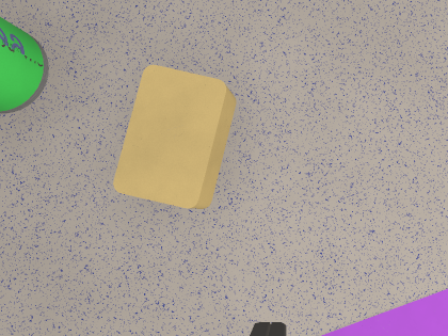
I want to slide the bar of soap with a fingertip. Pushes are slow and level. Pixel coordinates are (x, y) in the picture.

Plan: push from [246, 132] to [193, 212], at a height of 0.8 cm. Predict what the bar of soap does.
It slides, and turns clockwise by about 10° (seen from above).

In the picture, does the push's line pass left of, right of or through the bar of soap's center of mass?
Right of it

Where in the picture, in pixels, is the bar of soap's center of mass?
[178, 139]

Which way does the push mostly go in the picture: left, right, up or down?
down
